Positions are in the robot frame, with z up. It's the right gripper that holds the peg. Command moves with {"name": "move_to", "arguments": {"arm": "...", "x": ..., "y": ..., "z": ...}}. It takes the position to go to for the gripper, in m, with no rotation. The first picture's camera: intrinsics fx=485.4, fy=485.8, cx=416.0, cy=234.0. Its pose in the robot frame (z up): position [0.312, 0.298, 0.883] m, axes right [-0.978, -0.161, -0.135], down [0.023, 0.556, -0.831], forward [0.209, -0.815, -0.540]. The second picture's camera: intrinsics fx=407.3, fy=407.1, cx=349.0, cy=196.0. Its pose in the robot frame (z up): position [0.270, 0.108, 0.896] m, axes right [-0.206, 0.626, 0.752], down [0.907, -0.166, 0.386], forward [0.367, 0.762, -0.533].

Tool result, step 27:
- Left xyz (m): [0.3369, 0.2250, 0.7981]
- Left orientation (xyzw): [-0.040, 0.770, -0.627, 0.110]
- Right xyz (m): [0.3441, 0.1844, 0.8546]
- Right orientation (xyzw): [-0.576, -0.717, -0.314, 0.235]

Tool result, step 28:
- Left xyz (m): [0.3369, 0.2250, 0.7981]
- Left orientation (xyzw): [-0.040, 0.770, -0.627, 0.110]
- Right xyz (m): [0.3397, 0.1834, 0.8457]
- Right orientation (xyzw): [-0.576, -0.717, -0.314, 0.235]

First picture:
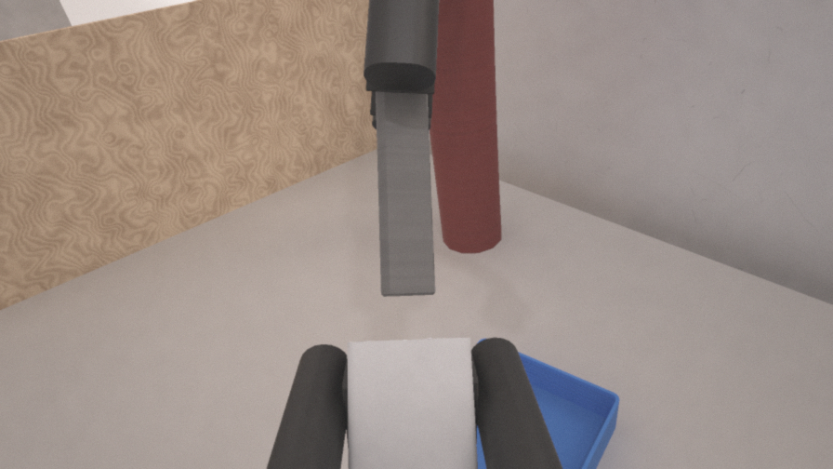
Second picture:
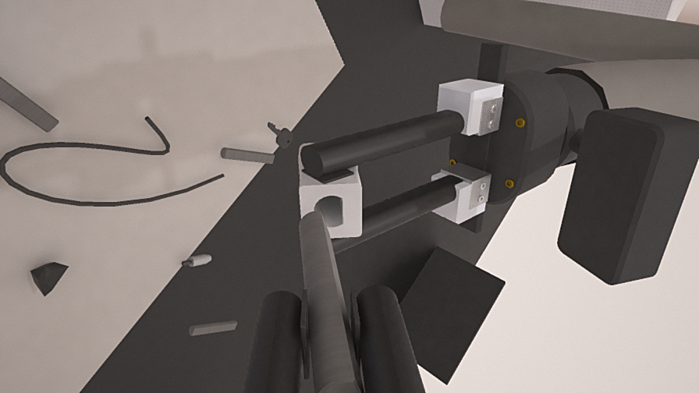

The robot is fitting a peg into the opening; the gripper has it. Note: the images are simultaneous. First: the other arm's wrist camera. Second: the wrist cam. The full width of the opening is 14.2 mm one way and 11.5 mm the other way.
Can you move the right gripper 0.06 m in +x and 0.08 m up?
{"name": "move_to", "arguments": {"arm": "right", "x": 0.3997, "y": 0.1834, "z": 0.9257}}
